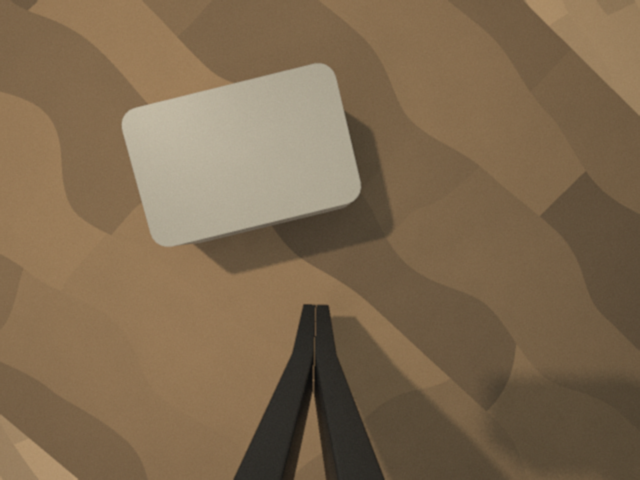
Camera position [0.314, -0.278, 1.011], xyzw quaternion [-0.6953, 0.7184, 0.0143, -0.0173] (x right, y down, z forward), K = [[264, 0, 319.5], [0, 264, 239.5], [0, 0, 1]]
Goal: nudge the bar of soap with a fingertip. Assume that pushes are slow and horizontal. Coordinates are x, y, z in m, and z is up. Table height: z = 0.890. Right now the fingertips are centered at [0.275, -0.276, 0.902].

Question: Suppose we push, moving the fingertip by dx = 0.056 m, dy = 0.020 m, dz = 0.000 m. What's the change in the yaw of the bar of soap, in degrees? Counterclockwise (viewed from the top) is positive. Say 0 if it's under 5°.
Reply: 0

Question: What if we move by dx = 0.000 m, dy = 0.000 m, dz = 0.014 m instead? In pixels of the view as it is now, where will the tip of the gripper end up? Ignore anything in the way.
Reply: [314, 336]

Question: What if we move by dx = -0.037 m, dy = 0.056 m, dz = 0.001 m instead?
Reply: [185, 414]

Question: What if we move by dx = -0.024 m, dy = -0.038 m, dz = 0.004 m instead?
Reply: [409, 381]

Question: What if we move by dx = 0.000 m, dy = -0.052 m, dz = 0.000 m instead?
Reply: [440, 318]
